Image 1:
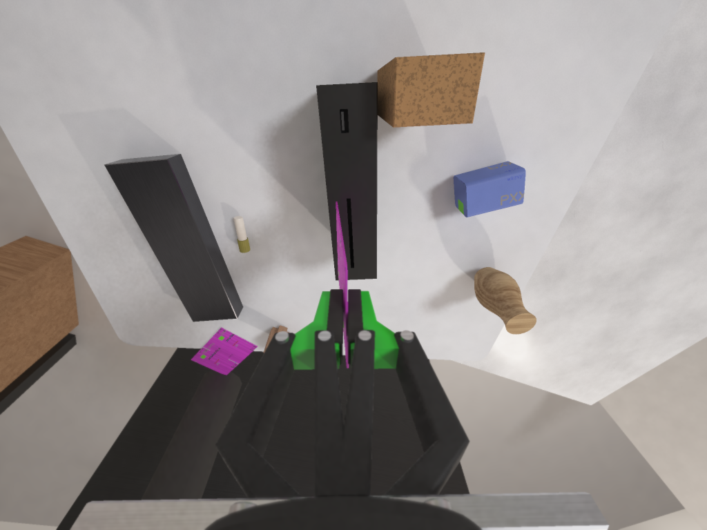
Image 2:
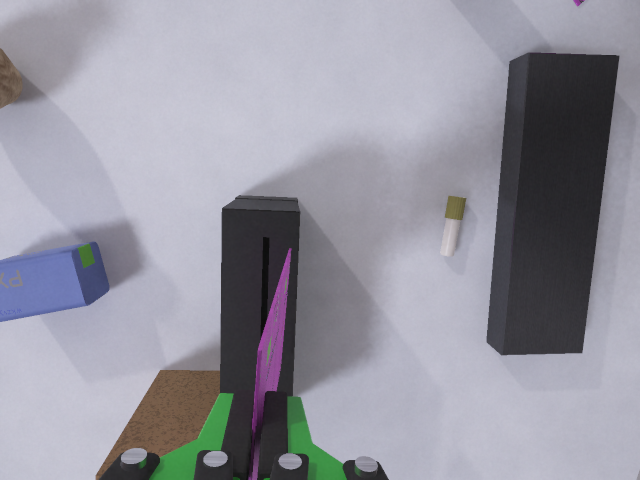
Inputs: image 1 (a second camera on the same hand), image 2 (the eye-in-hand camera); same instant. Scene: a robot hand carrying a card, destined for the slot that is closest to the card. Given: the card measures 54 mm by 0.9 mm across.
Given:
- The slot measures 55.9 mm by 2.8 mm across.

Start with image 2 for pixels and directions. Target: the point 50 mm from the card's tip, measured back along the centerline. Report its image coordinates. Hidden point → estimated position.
[270, 372]

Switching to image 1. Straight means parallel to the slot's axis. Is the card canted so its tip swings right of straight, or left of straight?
Left

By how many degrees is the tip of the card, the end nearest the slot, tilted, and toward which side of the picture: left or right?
4° to the left

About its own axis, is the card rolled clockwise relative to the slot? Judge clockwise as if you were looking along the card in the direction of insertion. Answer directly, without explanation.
yes

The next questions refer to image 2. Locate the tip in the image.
[284, 309]

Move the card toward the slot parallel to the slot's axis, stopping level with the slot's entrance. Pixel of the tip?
[285, 303]

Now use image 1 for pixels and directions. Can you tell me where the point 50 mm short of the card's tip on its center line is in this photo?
[341, 277]

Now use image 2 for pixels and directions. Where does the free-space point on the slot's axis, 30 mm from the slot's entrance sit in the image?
[260, 324]

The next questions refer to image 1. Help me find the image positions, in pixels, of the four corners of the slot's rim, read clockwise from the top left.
[346, 198], [350, 198], [354, 268], [350, 268]

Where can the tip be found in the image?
[337, 240]

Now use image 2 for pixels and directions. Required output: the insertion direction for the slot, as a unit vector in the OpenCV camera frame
[-0.08, -0.17, 0.98]

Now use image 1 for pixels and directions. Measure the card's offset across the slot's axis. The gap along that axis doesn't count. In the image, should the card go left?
No

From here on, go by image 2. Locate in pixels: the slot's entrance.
[264, 299]

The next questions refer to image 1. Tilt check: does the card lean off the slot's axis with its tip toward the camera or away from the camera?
away

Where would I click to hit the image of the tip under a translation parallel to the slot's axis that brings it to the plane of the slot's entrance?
[338, 234]

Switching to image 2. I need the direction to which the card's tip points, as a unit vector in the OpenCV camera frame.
[0.01, -0.23, 0.97]

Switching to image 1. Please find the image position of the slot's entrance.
[350, 236]

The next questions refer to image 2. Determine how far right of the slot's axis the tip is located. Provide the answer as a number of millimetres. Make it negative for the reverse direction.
9.1

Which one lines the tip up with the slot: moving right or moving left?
left
